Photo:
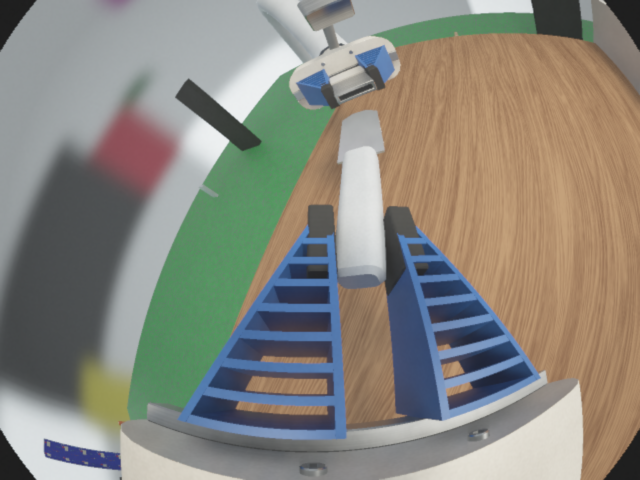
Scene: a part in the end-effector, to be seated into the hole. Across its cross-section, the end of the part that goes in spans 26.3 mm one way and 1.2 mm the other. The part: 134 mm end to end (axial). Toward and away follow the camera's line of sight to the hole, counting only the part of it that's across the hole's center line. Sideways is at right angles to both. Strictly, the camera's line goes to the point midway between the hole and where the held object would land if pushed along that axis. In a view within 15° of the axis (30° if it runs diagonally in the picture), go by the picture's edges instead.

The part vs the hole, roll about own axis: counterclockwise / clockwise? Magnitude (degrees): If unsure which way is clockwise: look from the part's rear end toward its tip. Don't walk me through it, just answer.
2° clockwise
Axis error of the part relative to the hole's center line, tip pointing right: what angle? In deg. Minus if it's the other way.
8
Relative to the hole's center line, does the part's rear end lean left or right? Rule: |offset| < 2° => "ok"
left
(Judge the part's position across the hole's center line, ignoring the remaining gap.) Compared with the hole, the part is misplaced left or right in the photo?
Left
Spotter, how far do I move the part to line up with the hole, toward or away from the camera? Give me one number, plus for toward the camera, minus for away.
+8.2 mm
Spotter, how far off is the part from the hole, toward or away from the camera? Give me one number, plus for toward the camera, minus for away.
-8.2 mm
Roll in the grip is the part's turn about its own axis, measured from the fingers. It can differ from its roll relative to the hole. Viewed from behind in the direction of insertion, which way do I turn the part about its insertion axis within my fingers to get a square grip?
Clockwise
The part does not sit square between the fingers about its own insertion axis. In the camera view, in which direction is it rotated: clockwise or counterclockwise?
Counterclockwise
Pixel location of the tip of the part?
[359, 112]
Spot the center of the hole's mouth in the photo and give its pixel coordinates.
[355, 92]
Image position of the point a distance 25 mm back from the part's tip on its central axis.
[360, 126]
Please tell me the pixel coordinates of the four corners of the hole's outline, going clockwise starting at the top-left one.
[338, 96], [371, 83], [373, 88], [340, 101]
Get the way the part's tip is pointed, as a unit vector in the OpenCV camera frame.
[0.12, -0.81, 0.58]
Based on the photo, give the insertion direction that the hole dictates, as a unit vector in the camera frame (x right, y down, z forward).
[-0.01, -0.79, 0.62]
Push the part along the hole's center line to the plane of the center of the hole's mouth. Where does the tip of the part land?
[355, 102]
